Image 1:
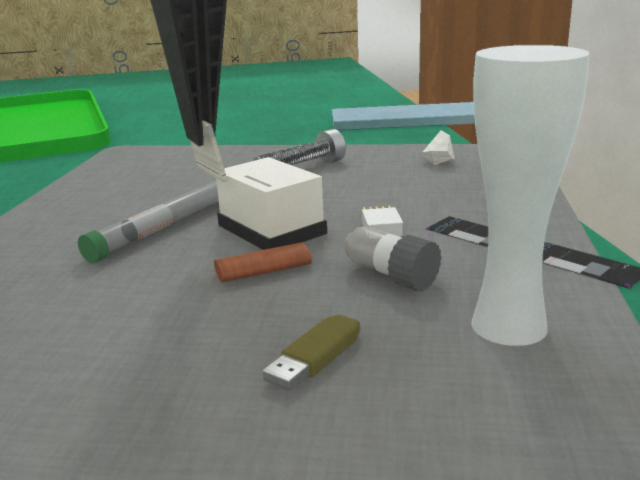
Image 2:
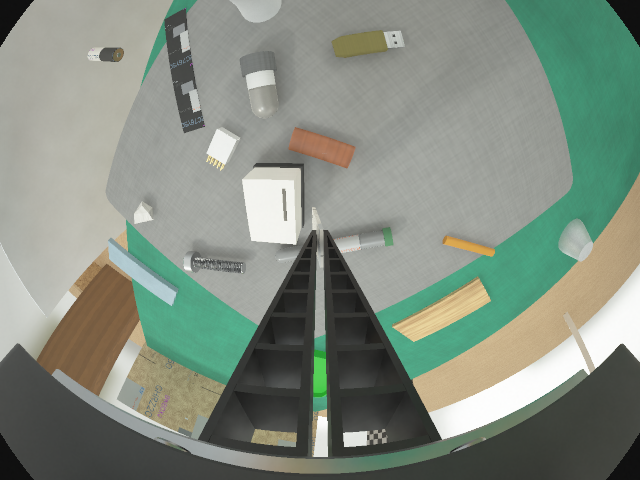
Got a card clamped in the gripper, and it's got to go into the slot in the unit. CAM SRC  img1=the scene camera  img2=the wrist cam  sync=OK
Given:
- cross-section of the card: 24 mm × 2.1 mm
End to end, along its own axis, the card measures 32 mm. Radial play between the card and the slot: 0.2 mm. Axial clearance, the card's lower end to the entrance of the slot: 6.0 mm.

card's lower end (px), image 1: (212, 174)
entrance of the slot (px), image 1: (257, 180)
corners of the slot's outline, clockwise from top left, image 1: (243, 176), (247, 175), (272, 185), (268, 187)
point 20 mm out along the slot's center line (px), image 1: (254, 143)
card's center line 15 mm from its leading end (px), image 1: (205, 149)
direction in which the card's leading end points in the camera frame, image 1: [0.16, 0.78, 0.61]
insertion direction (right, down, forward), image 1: [0.04, 0.92, 0.40]
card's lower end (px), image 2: (313, 224)
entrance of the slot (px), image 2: (284, 205)
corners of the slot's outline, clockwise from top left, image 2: (281, 188), (285, 188), (287, 221), (283, 220)
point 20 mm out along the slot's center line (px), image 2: (277, 220)
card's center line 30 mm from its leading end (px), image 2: (321, 247)
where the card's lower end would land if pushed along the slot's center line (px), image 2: (314, 219)
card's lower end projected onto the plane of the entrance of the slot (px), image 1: (214, 185)

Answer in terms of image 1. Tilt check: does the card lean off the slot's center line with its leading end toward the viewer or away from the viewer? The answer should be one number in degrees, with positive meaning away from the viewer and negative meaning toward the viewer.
13

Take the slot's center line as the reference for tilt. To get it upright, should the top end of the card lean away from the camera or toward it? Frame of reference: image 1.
away

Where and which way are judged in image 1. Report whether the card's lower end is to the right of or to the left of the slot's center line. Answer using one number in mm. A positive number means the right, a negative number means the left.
-22

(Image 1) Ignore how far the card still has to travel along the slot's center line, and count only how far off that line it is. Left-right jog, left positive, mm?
-22 mm

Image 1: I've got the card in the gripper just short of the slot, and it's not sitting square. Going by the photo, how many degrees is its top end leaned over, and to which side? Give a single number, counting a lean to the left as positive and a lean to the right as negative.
9°

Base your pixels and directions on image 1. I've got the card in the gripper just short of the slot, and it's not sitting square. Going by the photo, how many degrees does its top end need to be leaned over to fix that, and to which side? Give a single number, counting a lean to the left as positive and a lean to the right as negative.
-9°

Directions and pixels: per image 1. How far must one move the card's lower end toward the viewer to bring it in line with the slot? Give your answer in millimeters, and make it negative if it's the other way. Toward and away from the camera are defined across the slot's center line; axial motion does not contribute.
-2

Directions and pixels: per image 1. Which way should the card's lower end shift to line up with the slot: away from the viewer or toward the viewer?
away

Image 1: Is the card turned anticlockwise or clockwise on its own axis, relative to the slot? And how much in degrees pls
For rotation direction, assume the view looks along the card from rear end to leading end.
anticlockwise, 2°

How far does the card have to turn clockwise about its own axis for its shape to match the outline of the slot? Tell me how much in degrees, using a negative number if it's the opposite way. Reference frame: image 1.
2
